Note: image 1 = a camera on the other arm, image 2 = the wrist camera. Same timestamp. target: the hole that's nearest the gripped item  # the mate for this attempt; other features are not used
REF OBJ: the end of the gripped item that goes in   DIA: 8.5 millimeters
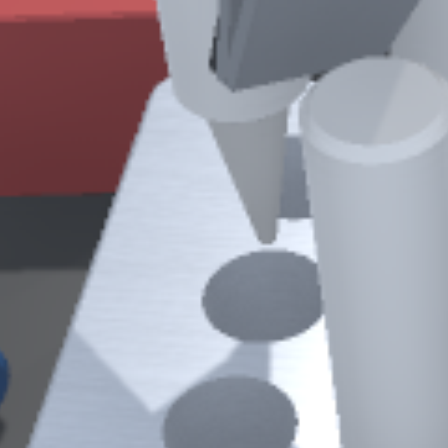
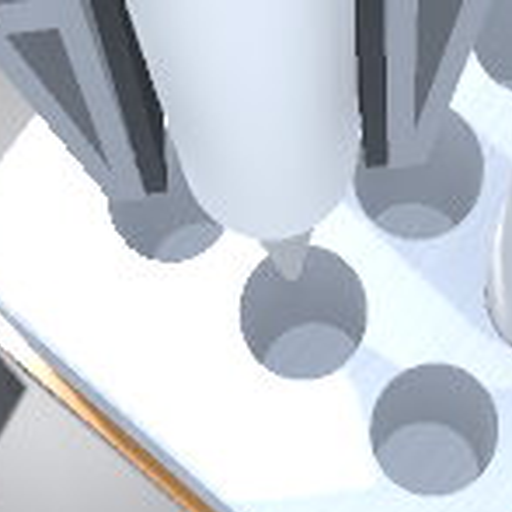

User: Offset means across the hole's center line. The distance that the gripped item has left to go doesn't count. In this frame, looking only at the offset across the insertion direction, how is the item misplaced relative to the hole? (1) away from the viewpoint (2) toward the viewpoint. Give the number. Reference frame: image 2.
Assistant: 1
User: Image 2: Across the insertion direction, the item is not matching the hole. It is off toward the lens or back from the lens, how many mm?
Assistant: Back from the lens, 1 mm.
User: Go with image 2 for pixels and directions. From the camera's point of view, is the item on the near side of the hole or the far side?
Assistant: The far side.
